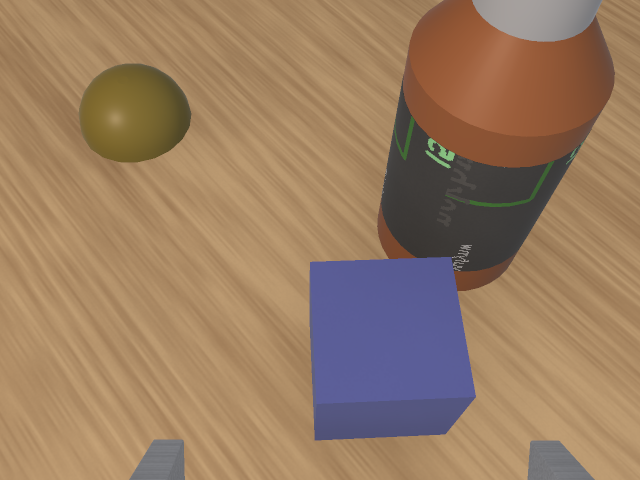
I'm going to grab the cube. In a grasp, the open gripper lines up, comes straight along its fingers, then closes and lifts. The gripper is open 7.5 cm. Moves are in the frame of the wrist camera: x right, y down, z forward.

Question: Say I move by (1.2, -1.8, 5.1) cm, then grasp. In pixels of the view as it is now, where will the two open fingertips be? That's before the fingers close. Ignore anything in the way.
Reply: (261, 348) and (511, 349)

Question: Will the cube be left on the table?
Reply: No
